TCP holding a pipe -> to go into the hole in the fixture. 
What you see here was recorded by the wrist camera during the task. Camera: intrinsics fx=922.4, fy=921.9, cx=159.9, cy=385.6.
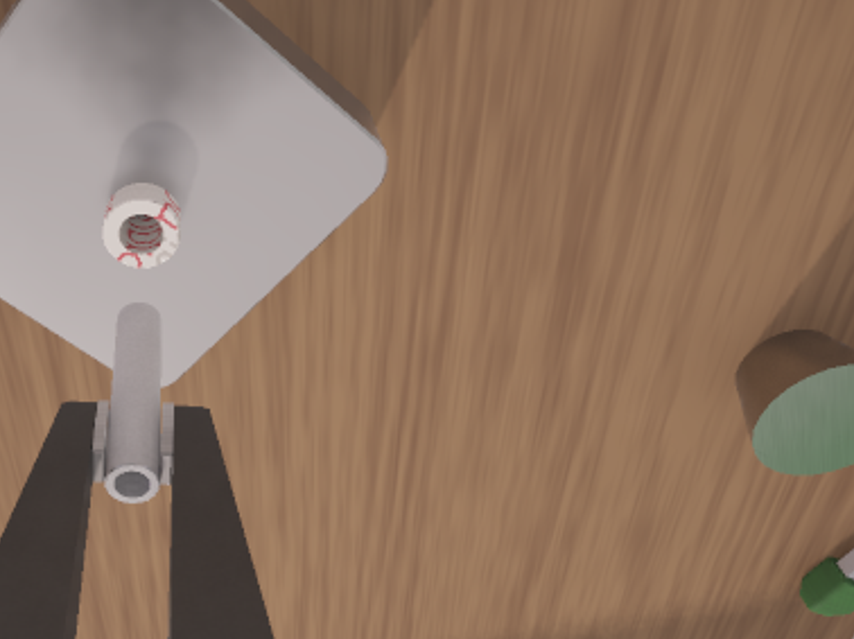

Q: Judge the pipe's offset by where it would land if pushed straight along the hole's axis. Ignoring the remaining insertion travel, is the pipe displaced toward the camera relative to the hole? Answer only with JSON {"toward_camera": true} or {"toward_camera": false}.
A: {"toward_camera": false}
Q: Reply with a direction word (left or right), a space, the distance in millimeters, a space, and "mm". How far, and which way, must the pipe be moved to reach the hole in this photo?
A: left 1.1 mm
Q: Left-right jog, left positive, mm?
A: 1.1 mm
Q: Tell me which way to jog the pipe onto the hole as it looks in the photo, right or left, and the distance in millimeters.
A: Left, 1.1 millimeters
